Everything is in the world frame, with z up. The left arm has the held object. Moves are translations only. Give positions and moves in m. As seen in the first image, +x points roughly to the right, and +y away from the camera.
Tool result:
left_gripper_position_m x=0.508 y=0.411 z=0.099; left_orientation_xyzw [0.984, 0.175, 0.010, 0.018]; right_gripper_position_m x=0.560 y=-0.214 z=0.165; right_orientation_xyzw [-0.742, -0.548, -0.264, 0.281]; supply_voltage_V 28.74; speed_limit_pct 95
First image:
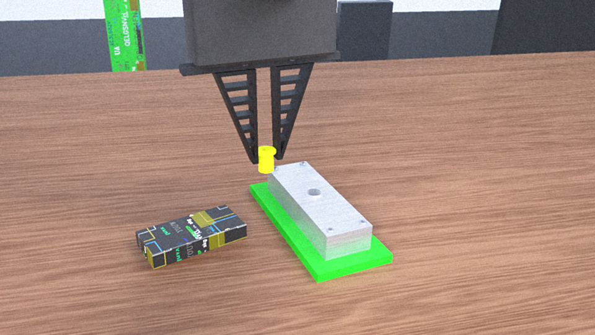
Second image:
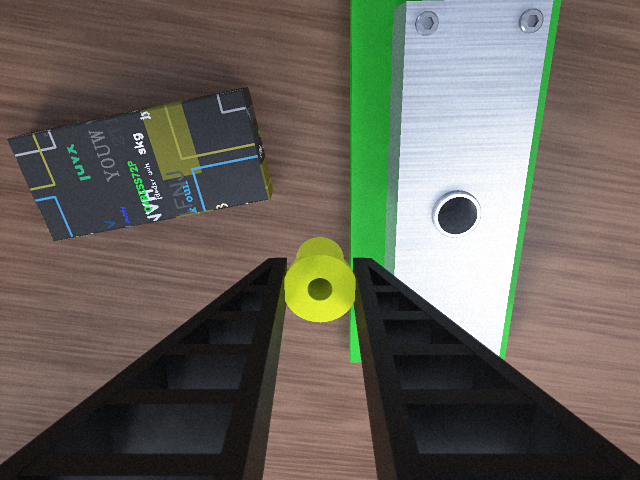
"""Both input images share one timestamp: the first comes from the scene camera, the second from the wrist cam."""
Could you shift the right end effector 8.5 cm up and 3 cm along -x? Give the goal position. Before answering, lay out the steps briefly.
Now at x=0.560 y=-0.214 z=0.165
Move by x=-0.030 y=0.000 z=0.085
x: 0.560 - 0.030 = 0.530
y: -0.214 + 0.000 = -0.214
z: 0.165 + 0.085 = 0.250
So: x=0.530 y=-0.214 z=0.250
